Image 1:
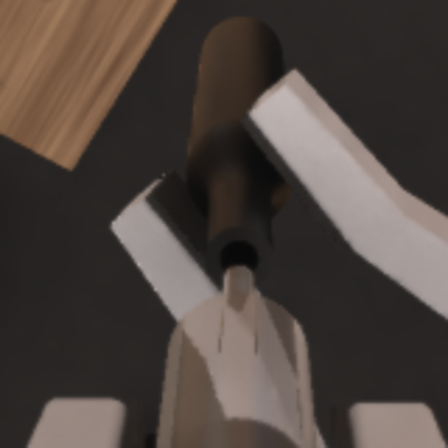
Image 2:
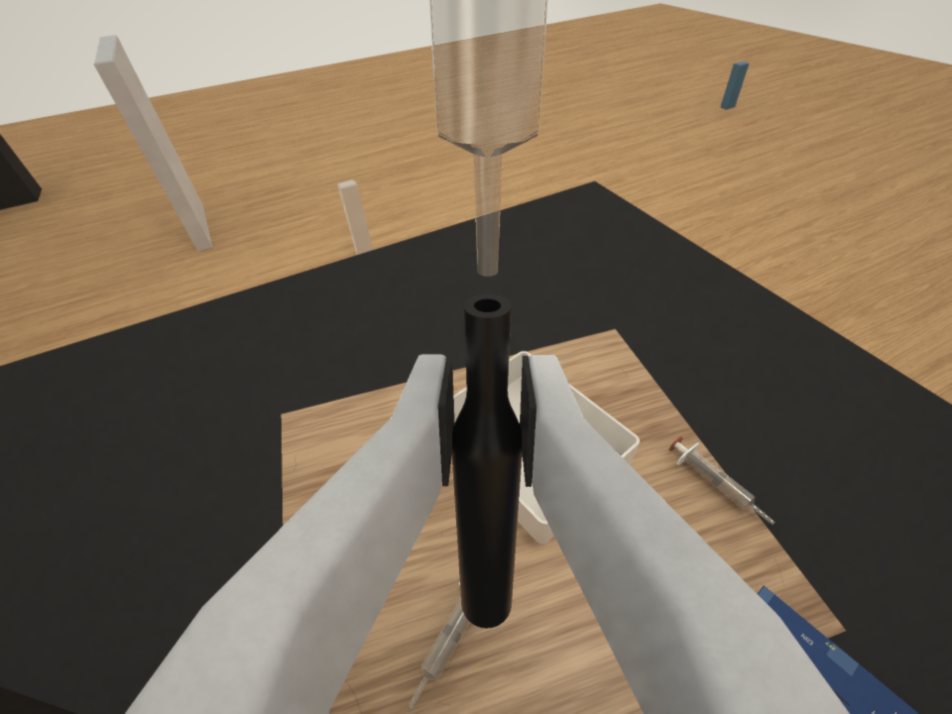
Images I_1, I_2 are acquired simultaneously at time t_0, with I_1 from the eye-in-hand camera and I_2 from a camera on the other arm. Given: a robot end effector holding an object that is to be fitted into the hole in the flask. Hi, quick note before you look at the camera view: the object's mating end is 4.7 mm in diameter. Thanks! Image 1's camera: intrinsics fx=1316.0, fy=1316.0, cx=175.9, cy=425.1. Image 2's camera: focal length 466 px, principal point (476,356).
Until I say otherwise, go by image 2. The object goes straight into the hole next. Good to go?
Yes. It's lined up and straight, so slide it straight in.

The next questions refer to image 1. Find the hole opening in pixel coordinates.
(239,258)

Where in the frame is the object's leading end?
(238,279)

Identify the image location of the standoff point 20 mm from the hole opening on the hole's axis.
(238,318)

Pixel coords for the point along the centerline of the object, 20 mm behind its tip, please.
(238,343)

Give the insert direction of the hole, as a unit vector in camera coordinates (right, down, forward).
[0.05, -0.47, 0.88]

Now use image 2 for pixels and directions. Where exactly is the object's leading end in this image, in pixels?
(487,271)

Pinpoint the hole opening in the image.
(487,305)

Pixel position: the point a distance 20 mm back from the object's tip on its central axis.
(487,158)

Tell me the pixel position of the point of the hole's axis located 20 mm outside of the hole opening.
(487,203)

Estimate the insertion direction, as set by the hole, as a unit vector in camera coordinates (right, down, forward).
[0.01, 0.80, 0.60]

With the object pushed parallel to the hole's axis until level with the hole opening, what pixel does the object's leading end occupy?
(487,305)

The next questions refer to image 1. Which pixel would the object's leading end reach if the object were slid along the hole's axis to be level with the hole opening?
(239,258)
